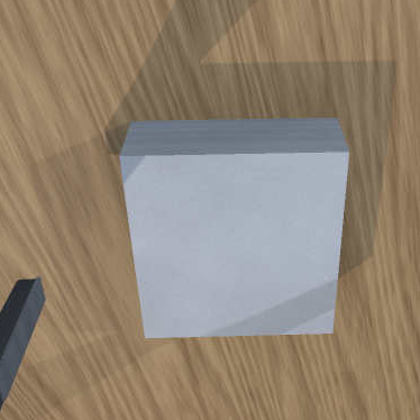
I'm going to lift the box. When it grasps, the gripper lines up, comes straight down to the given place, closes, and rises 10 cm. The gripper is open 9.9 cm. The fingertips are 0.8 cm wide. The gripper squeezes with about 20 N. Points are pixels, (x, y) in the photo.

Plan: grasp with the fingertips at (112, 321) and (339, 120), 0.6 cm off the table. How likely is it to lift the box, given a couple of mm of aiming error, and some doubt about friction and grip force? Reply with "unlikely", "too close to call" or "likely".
too close to call
